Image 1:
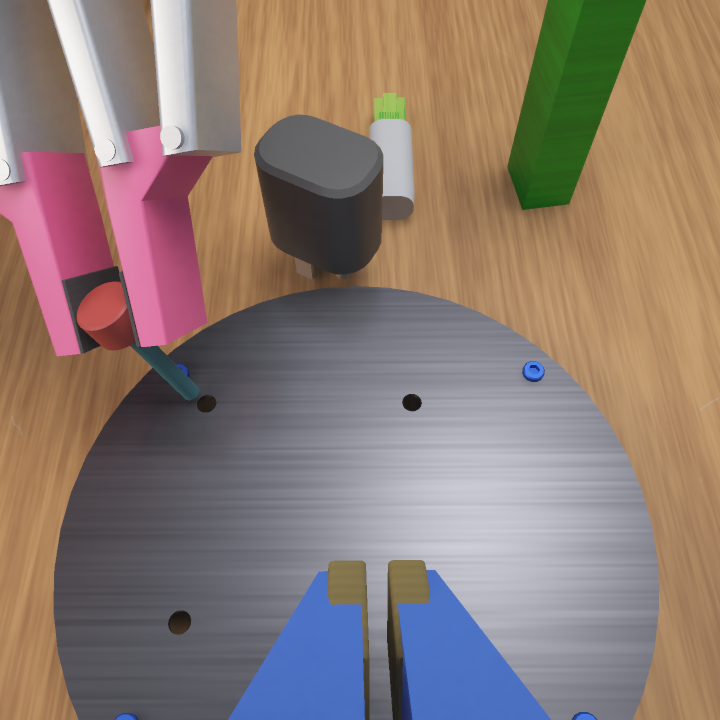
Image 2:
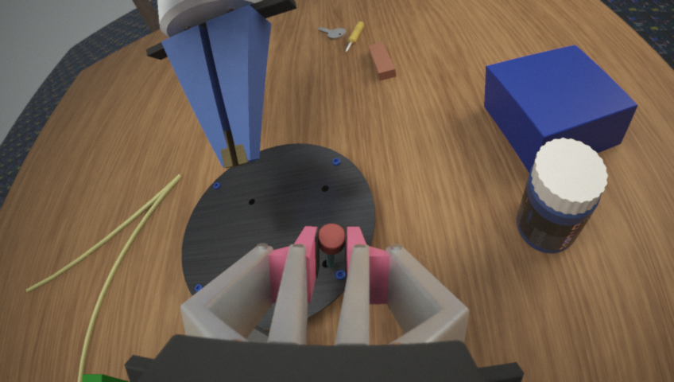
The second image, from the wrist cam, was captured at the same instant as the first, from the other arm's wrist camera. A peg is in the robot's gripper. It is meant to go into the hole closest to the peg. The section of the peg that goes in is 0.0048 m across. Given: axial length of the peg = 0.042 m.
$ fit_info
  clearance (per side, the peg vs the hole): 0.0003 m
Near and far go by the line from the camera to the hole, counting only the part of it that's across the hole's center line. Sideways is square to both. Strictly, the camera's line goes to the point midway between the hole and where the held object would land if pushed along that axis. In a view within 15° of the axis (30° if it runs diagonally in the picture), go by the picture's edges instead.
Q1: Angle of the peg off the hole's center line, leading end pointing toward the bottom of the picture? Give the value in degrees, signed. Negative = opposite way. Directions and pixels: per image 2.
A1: -3.4
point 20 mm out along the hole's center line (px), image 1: [189, 369]
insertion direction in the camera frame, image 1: [0.01, 0.49, 0.87]
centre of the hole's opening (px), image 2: [326, 263]
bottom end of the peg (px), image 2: [330, 264]
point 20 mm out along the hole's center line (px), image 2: [316, 250]
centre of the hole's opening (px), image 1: [206, 403]
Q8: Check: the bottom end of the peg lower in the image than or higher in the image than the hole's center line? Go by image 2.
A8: lower
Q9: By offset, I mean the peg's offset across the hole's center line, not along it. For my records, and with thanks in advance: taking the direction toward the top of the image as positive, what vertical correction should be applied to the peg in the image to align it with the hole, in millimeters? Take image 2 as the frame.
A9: +1.8 mm
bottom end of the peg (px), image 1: [191, 393]
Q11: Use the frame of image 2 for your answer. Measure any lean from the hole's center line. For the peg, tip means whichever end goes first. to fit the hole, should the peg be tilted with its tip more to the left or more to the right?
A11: right
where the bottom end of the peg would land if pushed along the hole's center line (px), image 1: [194, 397]
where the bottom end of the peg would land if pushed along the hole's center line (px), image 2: [332, 265]
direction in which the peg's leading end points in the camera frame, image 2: [-0.04, 0.54, 0.84]
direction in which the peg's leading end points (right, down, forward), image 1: [0.29, 0.53, 0.80]
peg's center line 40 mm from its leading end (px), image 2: [331, 236]
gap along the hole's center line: 2.8 mm
